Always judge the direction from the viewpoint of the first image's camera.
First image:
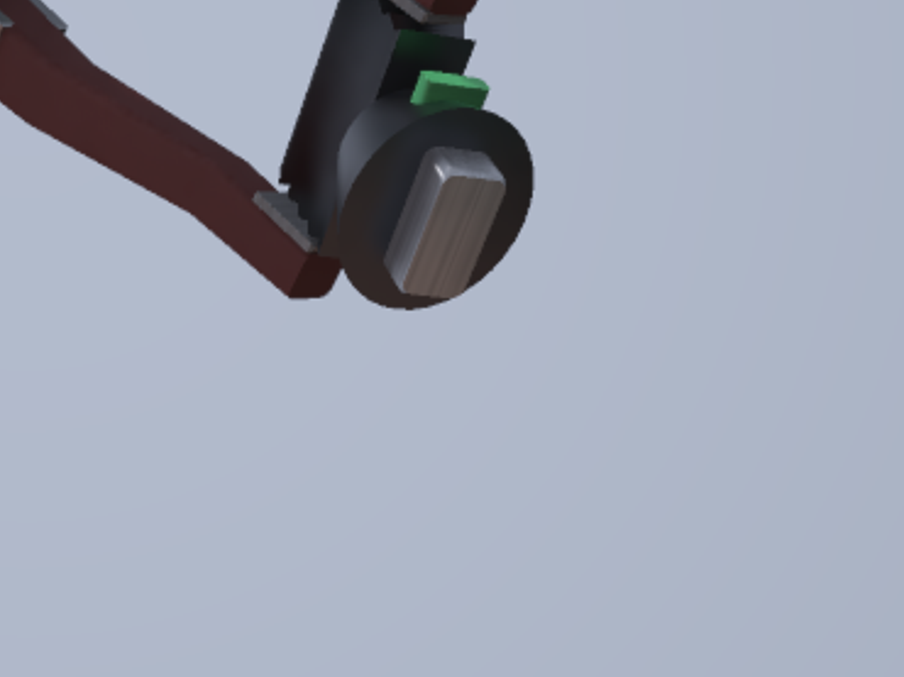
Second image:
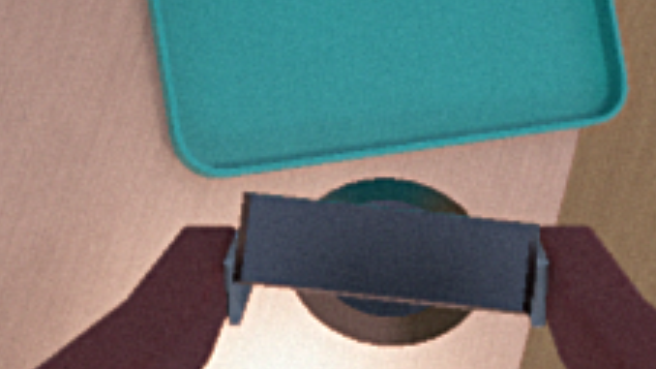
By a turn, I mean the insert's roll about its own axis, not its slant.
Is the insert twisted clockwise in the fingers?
No
